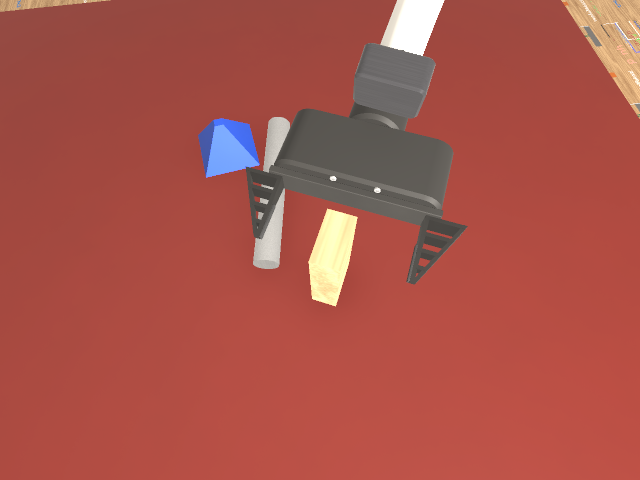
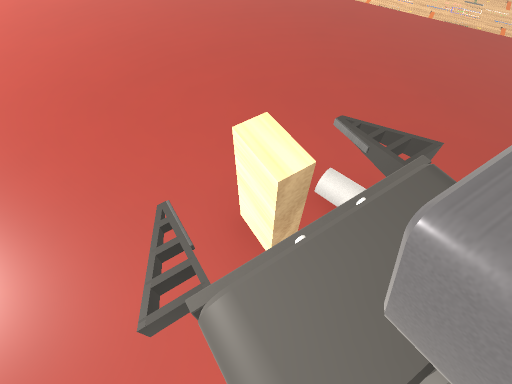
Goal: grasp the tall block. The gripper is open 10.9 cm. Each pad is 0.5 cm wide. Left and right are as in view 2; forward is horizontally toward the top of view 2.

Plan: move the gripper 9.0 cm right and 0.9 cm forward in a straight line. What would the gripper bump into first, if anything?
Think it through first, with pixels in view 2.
Path of the gripper's tip: (260, 157) to (414, 145)
Height above the table: 7.6 cm to 7.6 cm
After 5.2 cm, a finger hits the tall block at (276, 204).
Answer: The tall block
